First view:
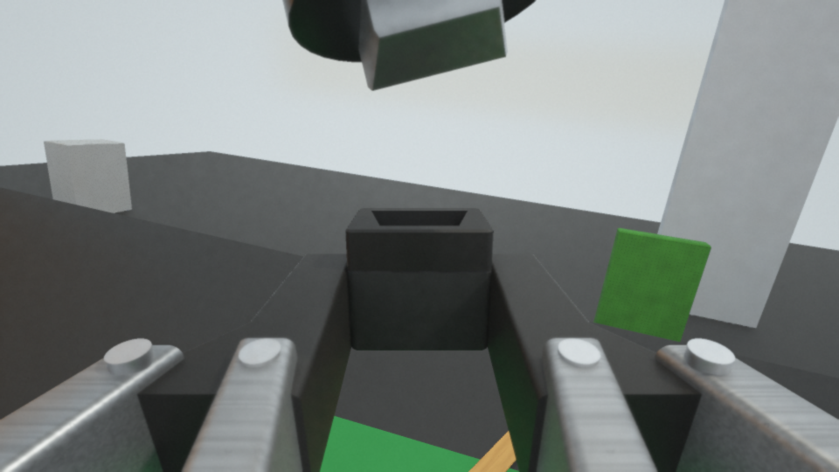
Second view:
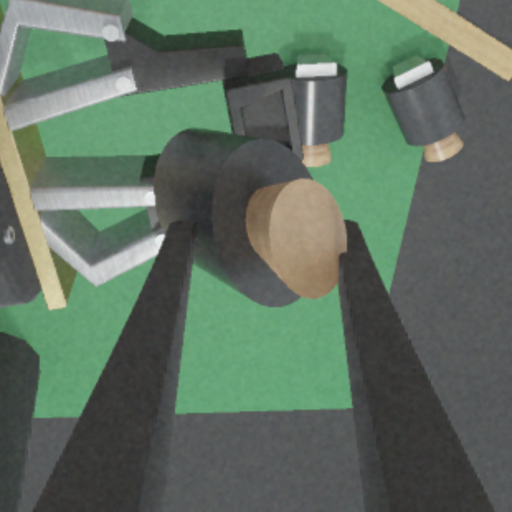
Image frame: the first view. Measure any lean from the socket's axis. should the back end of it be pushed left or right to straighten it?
right

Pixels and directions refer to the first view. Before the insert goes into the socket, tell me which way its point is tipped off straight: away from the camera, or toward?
Toward

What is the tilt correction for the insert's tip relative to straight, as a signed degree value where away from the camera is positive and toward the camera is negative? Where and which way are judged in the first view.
+21°

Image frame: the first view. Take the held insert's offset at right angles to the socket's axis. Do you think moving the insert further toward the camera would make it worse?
Yes

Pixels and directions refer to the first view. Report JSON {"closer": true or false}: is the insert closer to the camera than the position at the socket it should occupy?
{"closer": true}

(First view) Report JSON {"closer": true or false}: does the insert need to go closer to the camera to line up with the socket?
{"closer": false}

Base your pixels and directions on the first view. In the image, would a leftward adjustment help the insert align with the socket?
Yes
